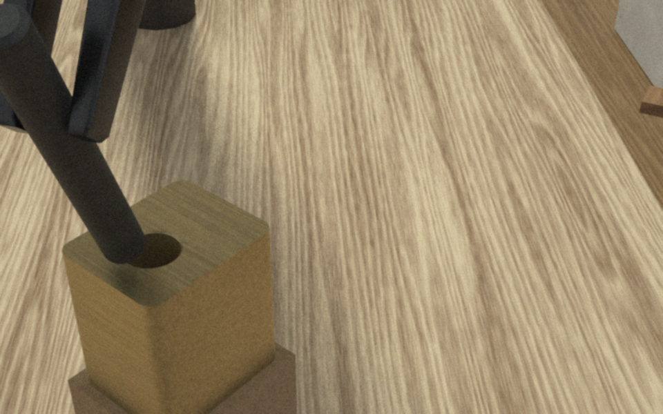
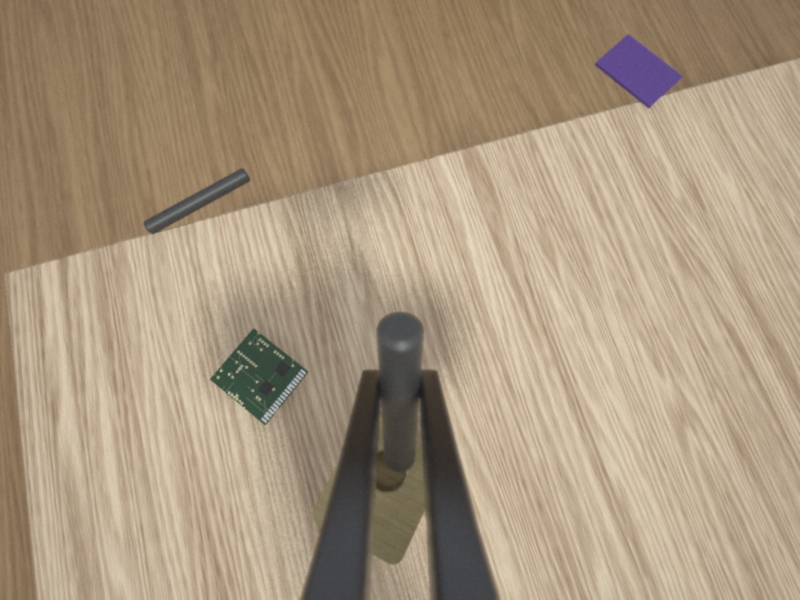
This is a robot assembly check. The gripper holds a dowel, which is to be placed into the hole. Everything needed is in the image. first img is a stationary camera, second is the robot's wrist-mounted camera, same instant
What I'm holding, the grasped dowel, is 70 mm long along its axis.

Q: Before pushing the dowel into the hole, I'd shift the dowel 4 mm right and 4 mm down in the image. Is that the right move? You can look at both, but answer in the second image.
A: No. That move goes the wrong way. Swing the dowel's back end 24° down in the image, pivoting on its tip. Move the dowel 4 mm left and 4 mm down in the image. Then slide it straight in.
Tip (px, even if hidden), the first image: [125, 246]
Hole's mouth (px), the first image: [151, 248]
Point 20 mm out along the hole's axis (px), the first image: [141, 171]
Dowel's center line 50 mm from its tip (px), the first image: [42, 102]
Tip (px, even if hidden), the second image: [399, 458]
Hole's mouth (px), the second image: [386, 471]
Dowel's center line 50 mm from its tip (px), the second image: [400, 377]
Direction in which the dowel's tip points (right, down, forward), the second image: [0.00, 0.62, 0.78]
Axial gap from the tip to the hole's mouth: 3 mm
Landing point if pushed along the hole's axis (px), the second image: [399, 457]
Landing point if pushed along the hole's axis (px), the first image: [127, 257]
